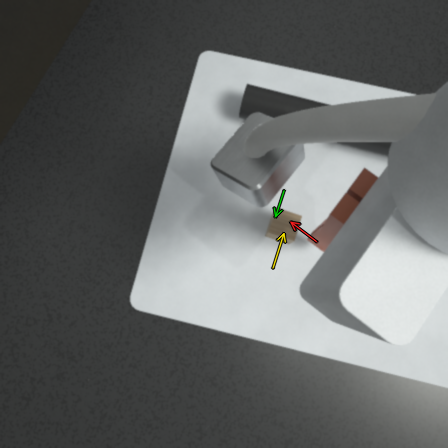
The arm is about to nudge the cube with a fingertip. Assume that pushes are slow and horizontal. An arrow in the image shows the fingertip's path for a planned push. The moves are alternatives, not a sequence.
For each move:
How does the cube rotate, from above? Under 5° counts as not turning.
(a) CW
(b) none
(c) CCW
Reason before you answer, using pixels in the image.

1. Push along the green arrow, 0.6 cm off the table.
Center of mass: [282, 226]
Path: [284, 190] to [275, 216]
Looking along the push, its line passes 0.8 cm right of the center of mass.
Pushing on the right turns it counterclockwise.
Answer: c

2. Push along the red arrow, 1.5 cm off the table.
Center of mass: [282, 226]
Path: [316, 241] to [291, 222]
Looking along the push, its line passes 0.7 cm right of the center of mass.
Pushing on the right turns it counterclockwise.
Answer: c
